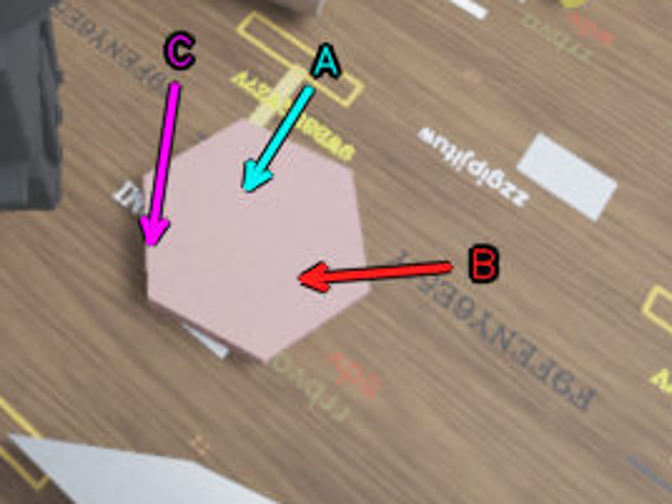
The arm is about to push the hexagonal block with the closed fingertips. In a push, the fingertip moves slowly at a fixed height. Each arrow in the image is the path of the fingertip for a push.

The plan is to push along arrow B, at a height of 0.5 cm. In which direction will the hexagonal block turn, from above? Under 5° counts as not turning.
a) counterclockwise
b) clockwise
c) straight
b
